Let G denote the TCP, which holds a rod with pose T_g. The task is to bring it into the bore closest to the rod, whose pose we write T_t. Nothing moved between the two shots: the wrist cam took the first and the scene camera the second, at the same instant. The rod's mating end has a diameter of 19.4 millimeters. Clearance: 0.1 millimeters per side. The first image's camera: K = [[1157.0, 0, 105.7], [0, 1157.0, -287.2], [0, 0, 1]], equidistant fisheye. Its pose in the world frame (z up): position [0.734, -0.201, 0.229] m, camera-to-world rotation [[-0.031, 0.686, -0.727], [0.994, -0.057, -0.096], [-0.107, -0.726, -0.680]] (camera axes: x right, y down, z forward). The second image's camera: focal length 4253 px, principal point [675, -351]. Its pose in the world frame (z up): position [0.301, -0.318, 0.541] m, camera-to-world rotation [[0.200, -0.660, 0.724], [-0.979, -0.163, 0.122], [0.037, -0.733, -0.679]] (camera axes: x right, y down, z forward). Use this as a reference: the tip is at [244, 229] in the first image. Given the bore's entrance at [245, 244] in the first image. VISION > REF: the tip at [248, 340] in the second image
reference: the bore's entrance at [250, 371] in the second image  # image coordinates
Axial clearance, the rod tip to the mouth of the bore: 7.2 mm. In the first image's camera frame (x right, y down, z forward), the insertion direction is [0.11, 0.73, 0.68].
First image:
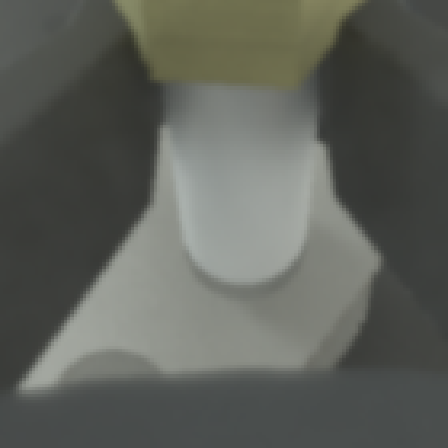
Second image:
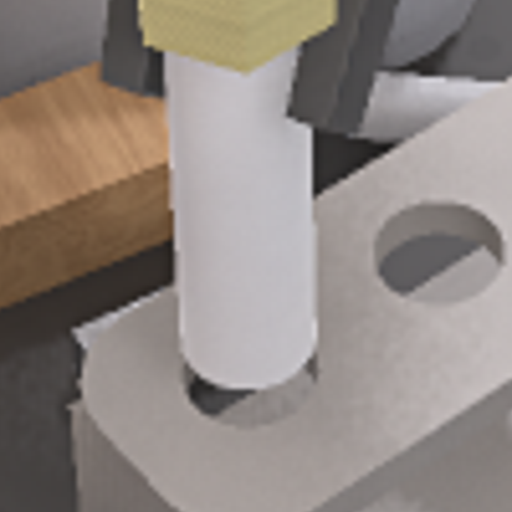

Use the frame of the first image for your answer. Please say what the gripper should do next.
It's lined up and straight, so push it straight in.
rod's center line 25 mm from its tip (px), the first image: [243, 167]
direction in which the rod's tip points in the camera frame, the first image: [0.11, 0.72, 0.68]
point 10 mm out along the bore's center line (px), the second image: [248, 328]
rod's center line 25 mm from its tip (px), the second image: [244, 229]
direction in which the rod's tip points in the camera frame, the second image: [-0.04, 0.73, 0.68]
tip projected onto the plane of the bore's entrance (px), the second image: [250, 371]
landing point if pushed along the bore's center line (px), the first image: [245, 244]
